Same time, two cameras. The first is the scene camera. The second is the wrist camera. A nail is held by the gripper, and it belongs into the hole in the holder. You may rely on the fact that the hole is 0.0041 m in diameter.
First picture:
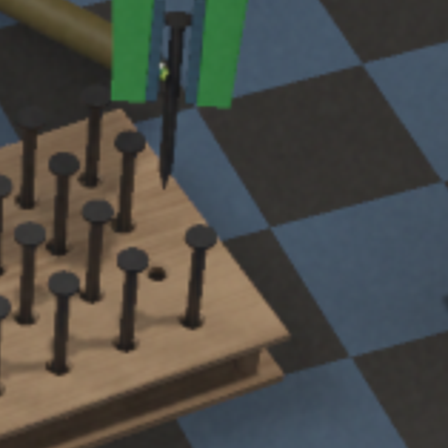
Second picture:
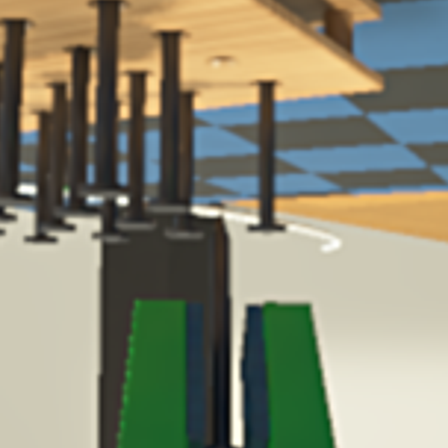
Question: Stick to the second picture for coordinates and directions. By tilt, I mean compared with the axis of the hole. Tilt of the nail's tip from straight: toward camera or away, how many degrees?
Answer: Away, 21.3°
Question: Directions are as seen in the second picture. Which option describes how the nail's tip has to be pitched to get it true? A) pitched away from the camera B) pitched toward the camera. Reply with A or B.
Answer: B
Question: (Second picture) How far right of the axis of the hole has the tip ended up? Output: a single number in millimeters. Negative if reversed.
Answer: -0.2
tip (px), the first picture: (163, 189)
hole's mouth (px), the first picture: (157, 271)
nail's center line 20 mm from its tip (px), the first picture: (172, 92)
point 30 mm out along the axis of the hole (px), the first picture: (167, 162)
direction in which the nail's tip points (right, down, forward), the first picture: [0.01, 0.88, 0.48]
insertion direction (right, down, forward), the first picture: [0.08, 0.64, 0.76]
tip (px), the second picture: (220, 212)
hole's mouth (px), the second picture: (222, 61)
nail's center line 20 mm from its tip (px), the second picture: (222, 346)
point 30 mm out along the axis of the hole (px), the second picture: (221, 269)
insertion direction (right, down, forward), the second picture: [0.01, -1.00, 0.08]
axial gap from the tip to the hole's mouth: 22.1 mm
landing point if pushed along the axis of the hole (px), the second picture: (221, 60)
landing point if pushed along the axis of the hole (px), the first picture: (156, 269)
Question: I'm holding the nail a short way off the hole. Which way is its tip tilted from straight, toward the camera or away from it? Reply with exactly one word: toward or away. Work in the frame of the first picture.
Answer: toward
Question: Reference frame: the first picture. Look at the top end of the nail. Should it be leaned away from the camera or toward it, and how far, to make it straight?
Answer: Toward the camera, 21.3 degrees
